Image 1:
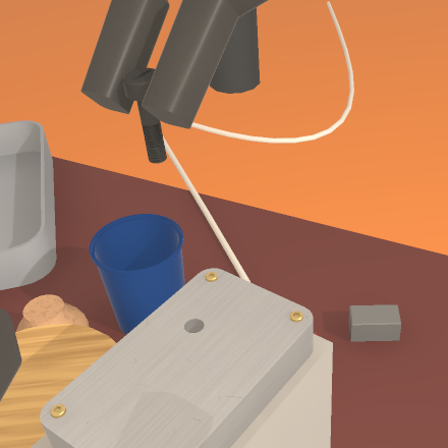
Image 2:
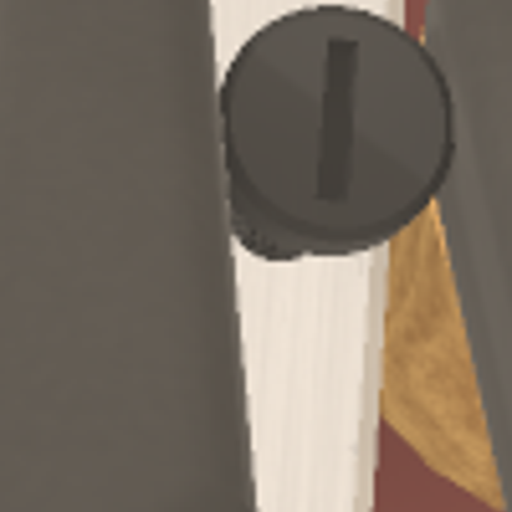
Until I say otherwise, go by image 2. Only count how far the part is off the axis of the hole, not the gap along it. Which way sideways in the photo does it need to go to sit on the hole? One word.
left
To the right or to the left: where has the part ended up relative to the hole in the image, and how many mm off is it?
To the right, 4 mm
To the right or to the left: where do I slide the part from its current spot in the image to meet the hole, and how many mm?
To the left, 4 mm
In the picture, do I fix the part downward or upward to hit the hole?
Fix it upward in the picture.
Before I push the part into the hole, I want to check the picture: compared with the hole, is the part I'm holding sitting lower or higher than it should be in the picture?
lower
